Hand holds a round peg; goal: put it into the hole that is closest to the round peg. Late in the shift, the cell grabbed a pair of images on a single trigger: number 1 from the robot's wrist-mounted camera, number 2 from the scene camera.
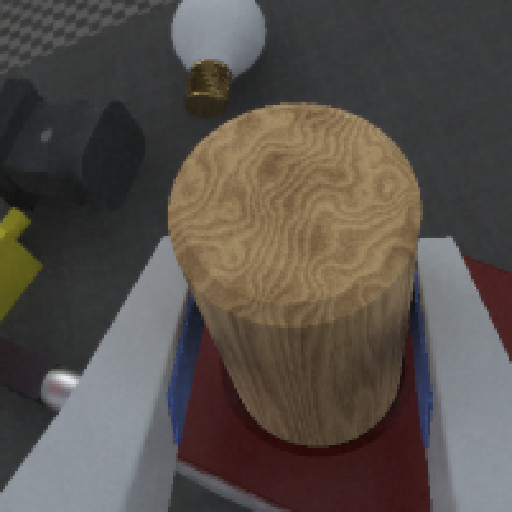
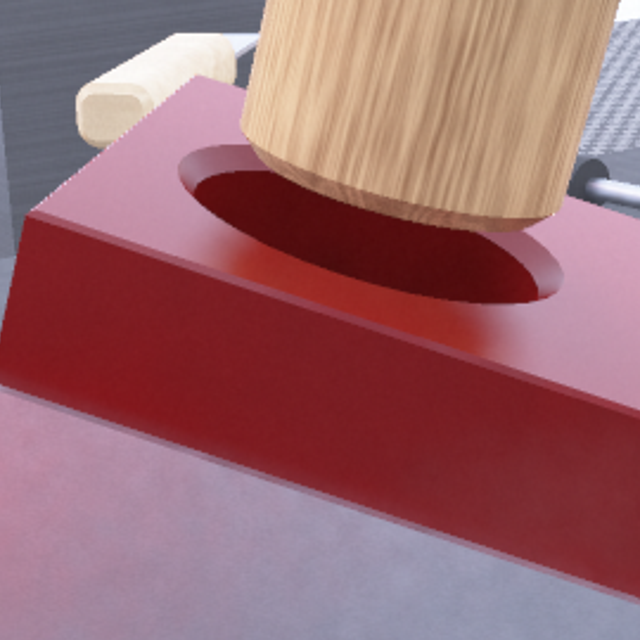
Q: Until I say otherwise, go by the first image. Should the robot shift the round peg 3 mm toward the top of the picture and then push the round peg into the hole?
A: Not yet. Tilt the round peg's rear end 4° toward the bottom of the picture, pivoting on its tip. Then make that move, and guide it straight in.
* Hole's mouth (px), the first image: [318, 361]
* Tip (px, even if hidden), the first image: [318, 370]
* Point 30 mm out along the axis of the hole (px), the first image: [314, 317]
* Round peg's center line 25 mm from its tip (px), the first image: [311, 326]
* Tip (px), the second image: [396, 183]
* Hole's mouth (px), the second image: [373, 220]
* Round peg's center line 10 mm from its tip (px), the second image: [423, 78]
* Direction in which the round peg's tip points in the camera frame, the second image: [-0.23, 0.87, 0.43]
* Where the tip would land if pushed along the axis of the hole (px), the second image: [382, 231]
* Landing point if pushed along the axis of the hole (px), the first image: [318, 376]
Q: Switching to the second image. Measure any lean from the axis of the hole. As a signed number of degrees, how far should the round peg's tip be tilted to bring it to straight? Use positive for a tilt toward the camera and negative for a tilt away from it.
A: -3°
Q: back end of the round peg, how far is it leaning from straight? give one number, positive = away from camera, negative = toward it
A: +3°
